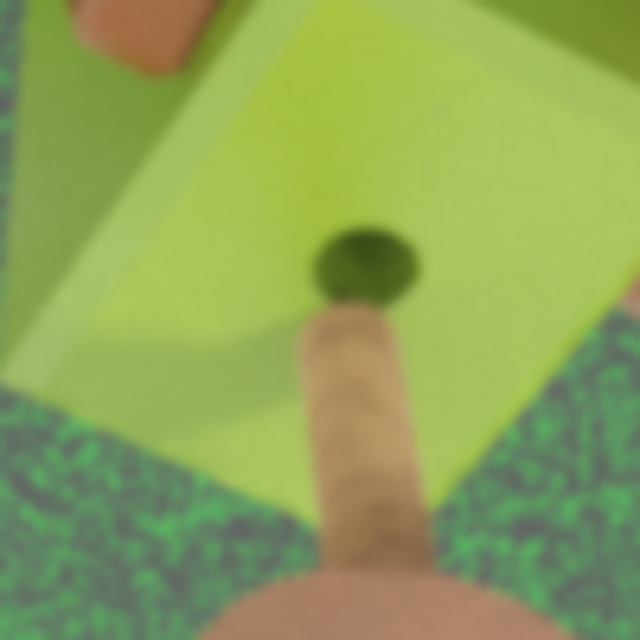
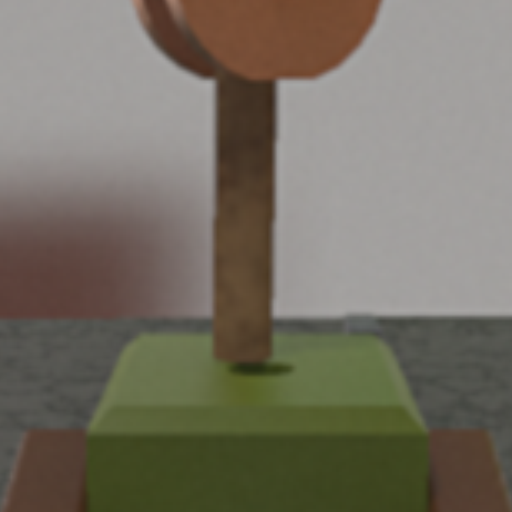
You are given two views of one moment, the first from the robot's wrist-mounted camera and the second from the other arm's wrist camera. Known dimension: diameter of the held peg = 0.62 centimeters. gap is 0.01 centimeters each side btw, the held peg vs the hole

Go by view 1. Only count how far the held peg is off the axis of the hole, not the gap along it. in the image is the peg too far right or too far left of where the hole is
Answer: too far left

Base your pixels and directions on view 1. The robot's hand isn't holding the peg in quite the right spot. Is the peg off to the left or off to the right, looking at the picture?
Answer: It's off to the left.

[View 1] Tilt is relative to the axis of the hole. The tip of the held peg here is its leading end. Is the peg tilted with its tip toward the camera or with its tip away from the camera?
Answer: It's tilted 2° with its tip away from the camera.

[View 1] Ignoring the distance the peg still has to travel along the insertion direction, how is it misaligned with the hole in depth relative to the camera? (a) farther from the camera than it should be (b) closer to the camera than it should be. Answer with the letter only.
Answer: a

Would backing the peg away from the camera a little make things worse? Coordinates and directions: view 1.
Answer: Yes

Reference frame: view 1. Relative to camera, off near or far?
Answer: Far
